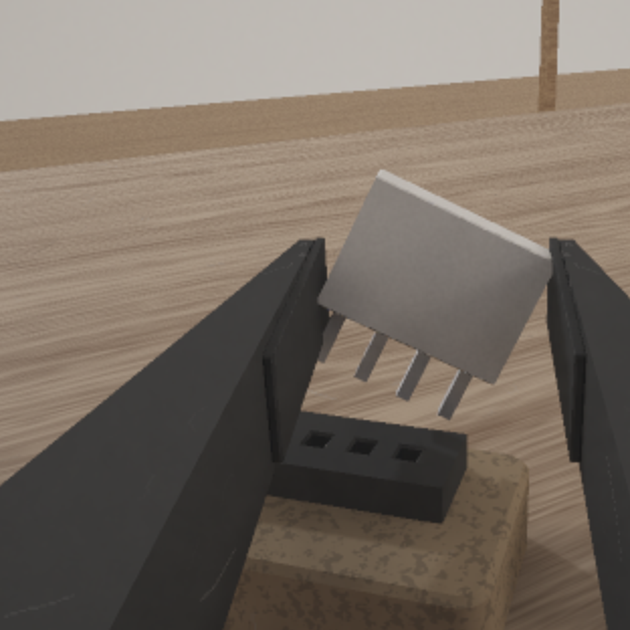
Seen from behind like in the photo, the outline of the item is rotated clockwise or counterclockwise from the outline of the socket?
counterclockwise
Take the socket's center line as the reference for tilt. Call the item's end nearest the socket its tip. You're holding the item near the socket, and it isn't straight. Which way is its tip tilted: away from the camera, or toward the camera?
toward
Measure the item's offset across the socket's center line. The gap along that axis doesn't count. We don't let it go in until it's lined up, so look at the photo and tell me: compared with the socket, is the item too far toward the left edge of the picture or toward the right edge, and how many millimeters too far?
Toward the right edge, 7 mm
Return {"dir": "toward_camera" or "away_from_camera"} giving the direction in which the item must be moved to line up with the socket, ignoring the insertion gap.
{"dir": "toward_camera"}
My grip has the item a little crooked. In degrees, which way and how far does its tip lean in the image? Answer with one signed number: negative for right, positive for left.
26.4°
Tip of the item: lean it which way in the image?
Right
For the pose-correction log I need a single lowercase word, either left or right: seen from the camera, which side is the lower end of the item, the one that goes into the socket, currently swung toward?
left
